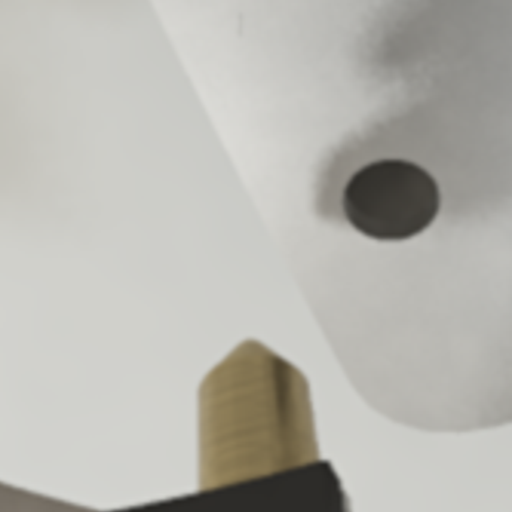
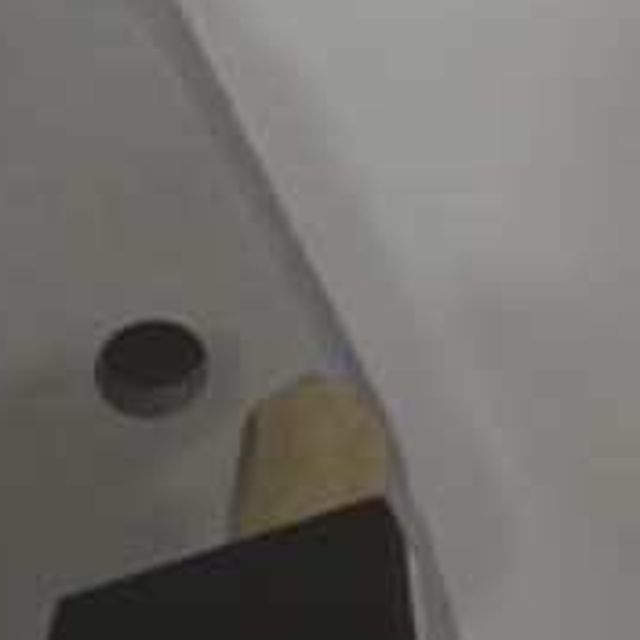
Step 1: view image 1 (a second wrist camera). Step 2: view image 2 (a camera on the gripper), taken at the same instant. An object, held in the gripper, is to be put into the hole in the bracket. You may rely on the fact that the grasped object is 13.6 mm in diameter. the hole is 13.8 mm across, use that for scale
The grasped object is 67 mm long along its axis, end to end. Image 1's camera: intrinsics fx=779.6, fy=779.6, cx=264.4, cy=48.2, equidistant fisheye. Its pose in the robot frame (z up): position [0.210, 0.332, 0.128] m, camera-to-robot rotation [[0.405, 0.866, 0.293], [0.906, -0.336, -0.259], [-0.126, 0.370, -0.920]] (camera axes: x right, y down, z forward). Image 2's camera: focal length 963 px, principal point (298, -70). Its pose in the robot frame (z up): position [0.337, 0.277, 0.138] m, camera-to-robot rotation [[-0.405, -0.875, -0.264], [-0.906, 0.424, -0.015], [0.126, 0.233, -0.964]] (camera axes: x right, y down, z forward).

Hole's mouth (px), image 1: (391, 201)
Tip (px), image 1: (250, 349)
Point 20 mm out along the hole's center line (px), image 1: (393, 292)
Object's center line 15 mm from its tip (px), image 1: (257, 436)
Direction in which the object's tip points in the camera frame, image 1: [-0.06, -0.37, 0.93]
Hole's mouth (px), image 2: (152, 370)
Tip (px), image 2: (316, 386)
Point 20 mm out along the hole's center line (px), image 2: (148, 503)
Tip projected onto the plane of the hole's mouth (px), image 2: (293, 274)
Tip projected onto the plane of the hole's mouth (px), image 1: (269, 259)
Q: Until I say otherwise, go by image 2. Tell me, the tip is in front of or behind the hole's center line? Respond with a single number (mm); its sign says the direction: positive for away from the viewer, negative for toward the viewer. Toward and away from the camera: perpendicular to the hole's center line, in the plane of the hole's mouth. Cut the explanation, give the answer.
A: -10.7
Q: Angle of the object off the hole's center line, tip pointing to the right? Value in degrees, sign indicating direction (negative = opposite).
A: 11
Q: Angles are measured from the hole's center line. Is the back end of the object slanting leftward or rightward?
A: It slants leftward.
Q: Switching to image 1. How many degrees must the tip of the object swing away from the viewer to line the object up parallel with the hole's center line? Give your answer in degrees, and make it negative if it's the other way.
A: -1
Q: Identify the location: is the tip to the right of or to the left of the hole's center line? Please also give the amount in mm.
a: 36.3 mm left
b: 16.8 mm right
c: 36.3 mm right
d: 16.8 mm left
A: d
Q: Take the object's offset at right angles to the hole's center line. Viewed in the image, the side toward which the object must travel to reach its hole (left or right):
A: Right
